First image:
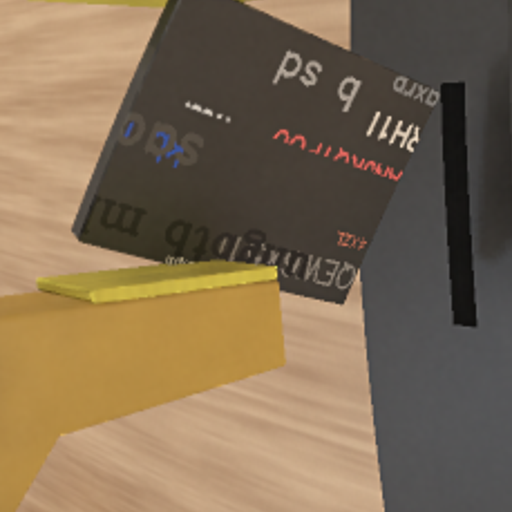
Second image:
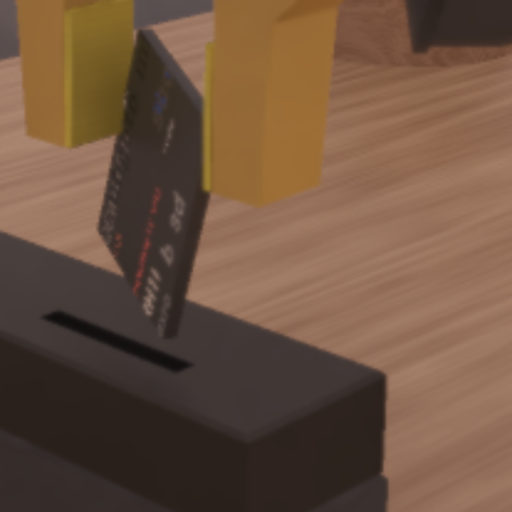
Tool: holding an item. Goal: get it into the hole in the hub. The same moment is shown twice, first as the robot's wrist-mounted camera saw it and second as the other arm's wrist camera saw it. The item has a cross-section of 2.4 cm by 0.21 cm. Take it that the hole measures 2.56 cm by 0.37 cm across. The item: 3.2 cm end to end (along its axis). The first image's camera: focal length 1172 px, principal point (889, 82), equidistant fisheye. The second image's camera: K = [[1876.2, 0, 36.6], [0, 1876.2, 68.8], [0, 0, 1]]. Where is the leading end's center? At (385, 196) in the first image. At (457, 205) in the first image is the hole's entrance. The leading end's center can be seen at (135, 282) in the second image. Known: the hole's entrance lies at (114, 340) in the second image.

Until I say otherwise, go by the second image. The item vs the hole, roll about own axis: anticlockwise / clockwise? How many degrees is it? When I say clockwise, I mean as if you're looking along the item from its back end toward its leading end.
clockwise, 23 deg

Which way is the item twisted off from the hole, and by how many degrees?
Clockwise, 23°

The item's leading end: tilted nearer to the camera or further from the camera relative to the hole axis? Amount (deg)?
further, 14 deg

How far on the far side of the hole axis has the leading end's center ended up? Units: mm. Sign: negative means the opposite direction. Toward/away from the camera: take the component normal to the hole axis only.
0.7

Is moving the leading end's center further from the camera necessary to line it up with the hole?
no

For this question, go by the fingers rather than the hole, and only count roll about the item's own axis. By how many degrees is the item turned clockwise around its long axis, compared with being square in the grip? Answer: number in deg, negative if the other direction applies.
24

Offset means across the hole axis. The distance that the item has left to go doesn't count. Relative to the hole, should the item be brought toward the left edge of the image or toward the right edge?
It should be brought toward the left edge.

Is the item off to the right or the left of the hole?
It's off to the right.

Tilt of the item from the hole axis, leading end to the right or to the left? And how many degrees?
left, 10 deg

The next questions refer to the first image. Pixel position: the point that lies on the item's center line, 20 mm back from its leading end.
(232, 145)

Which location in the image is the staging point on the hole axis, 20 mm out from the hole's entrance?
(306, 221)

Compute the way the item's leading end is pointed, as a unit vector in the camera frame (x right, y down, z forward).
[0.37, 0.29, 0.88]

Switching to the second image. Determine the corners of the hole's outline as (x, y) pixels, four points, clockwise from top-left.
(38, 317), (58, 309), (195, 364), (176, 373)

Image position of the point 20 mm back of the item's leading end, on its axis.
(162, 156)

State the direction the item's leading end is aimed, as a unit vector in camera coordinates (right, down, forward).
[-0.15, 0.86, 0.49]

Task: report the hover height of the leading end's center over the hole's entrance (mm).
7.9 mm

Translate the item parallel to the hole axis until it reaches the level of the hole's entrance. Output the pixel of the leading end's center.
(134, 338)

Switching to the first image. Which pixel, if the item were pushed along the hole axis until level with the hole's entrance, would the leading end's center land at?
(441, 191)

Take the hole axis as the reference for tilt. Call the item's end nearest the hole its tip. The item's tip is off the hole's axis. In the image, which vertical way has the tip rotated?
Down

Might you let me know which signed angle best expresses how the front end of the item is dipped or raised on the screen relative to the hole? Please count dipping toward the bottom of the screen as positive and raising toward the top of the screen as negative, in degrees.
+16°
